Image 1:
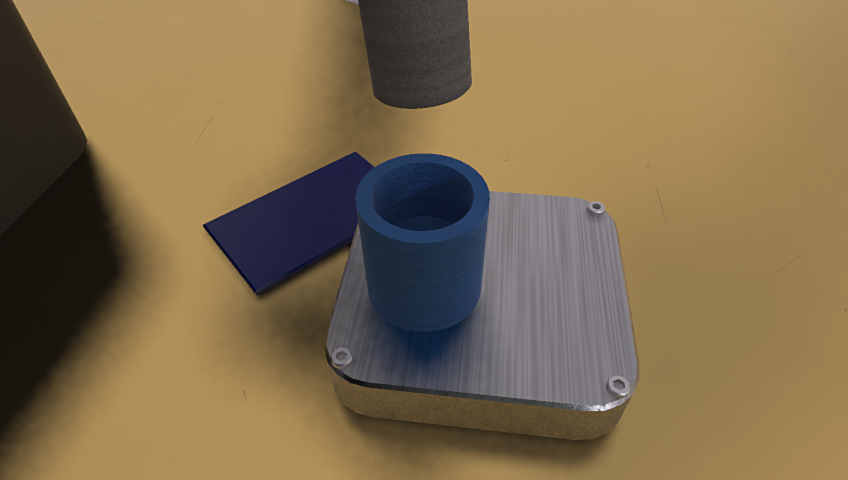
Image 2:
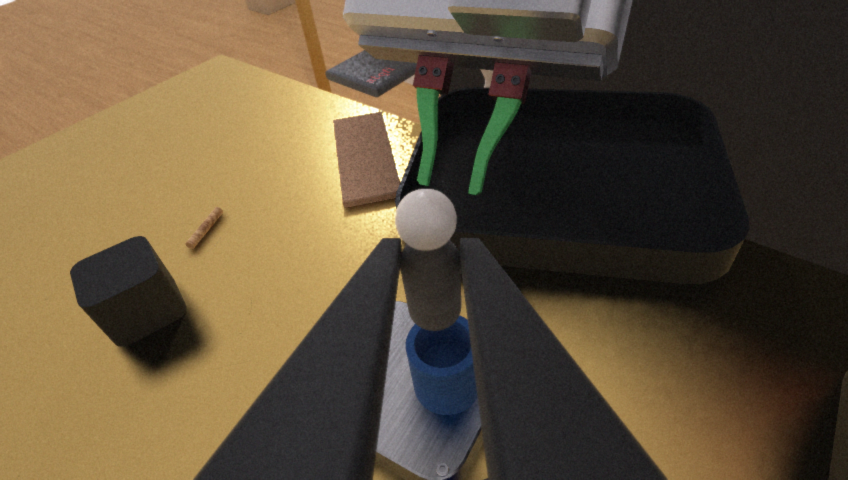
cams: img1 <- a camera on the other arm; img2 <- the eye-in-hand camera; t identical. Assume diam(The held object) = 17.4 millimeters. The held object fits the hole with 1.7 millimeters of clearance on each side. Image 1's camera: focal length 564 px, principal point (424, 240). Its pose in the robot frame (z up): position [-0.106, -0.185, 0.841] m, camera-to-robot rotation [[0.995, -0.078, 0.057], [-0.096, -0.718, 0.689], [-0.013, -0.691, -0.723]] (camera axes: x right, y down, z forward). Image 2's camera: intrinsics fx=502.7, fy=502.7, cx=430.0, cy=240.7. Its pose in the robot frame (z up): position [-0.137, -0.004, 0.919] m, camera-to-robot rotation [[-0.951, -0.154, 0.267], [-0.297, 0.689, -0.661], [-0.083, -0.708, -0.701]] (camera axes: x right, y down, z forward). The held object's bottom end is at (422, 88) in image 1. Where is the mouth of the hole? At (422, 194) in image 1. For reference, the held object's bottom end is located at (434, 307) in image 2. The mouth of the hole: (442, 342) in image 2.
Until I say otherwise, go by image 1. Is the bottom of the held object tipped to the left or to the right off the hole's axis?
Right

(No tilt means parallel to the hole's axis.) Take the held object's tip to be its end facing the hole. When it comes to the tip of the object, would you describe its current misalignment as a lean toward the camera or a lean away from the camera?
Toward

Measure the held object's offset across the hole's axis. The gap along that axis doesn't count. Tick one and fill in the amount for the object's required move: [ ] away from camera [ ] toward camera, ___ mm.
Toward camera, 2.0 mm

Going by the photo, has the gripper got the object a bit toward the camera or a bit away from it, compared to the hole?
A bit away from the camera, 2.0 mm.
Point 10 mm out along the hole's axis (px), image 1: (421, 155)
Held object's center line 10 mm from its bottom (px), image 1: (416, 30)
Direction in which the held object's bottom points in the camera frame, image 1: [0.10, 0.79, 0.61]
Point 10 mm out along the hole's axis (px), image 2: (440, 326)
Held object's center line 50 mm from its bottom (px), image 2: (424, 211)
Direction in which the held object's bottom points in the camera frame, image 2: [0.06, 0.58, 0.81]
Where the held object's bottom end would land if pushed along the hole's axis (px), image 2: (439, 346)
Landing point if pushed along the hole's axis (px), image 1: (424, 188)

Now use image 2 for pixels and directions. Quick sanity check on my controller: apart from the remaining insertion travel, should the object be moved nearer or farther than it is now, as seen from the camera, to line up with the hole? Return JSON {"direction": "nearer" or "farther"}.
{"direction": "farther"}

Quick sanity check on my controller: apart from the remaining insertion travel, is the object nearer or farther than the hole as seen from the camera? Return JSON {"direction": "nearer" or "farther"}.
{"direction": "nearer"}

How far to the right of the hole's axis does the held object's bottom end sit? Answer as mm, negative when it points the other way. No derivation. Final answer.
-1.2
